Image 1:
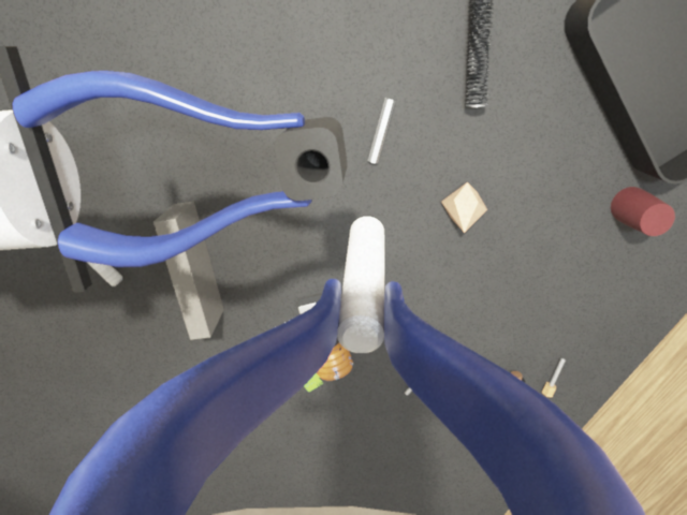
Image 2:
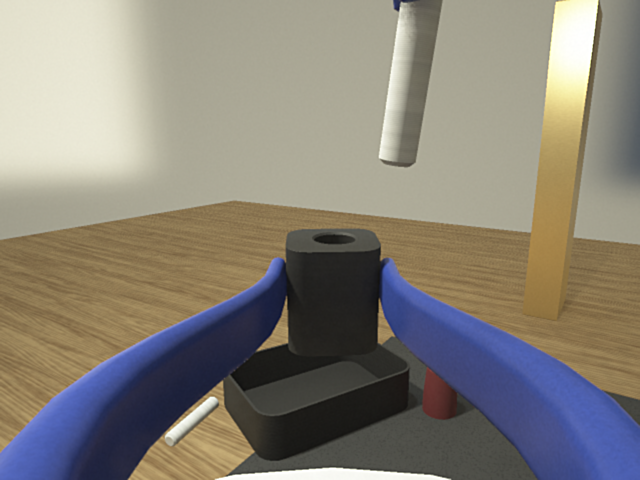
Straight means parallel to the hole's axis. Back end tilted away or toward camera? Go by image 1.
away

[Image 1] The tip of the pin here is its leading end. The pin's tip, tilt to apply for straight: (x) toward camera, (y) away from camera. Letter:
y

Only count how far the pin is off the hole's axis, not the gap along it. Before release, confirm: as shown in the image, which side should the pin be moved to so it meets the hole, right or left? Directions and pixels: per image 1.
Left

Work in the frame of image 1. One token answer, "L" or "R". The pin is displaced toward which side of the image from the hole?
R

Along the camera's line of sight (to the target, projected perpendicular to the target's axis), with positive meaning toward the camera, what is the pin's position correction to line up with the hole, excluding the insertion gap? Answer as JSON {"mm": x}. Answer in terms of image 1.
{"mm": 14}

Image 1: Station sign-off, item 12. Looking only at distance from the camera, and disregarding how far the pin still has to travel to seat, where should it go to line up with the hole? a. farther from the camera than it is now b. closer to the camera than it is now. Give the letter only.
b
